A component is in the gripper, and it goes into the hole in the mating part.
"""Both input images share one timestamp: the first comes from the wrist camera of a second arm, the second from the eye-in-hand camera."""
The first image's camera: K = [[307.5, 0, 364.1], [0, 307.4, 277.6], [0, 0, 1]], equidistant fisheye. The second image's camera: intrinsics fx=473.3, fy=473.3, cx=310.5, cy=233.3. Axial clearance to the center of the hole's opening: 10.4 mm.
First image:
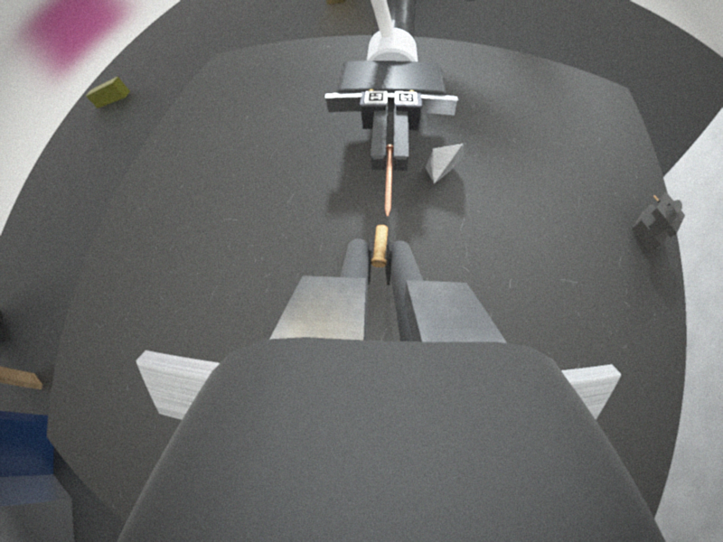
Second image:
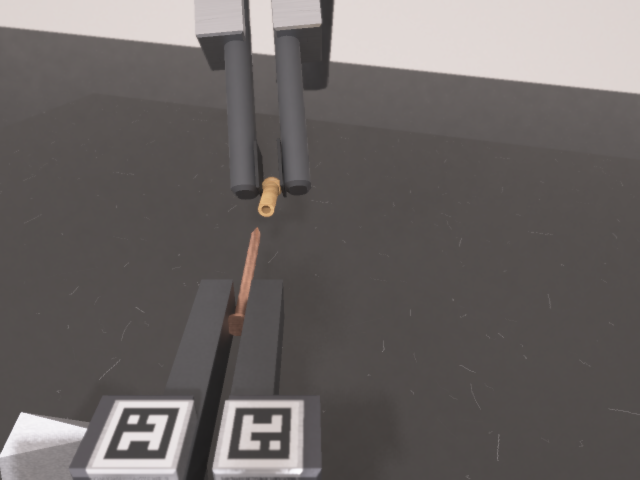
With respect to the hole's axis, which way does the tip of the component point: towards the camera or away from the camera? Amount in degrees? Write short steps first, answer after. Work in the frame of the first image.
Tip at (387, 216)
50 mm back along its center line: (389, 158)
If it were straight, that would be at (392, 157)
The difference has a component of 0.7 px away from the camera
At about 0.9 px/mm, that's 0.7 / 0.9 = 0.8 mm
Its back end leans asin(0.8 / 50) = 1° that way, so its tip points towards the camera
Answer: 1 degree towards

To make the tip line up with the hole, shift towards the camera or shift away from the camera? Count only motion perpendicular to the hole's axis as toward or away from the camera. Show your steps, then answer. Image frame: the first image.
The first image: tip at (387, 216), hole at (382, 227)
The second image: tip at (257, 227), hole at (266, 209)
Let g be the gap along the axis, d the offset away from the first image's camera, and s the offset to the right in the first image
s ≈ 2.6 mm
In the first image it looks 7.8 mm out along the axis: 0.88 g - 0.47 d = 7.8
In the second image it looks 8.2 mm out along the axis: 0.47 g + 0.83 d + 0.29 s = 8.2
Solving: g = 10.5 mm, d = 3.0 mm
Answer: Towards
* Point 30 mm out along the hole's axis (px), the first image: (386, 188)
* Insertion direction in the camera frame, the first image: [-0.11, 0.94, -0.32]
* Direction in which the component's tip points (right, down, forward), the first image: [-0.07, 0.94, -0.34]
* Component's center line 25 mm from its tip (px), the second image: (250, 262)
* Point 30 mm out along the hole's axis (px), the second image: (256, 246)
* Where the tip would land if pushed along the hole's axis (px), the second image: (260, 216)
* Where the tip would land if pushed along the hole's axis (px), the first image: (386, 230)

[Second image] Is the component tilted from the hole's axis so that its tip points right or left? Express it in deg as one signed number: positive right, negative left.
-3

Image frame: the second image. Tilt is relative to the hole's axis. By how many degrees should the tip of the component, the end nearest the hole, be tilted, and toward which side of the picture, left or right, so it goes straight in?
3° to the right
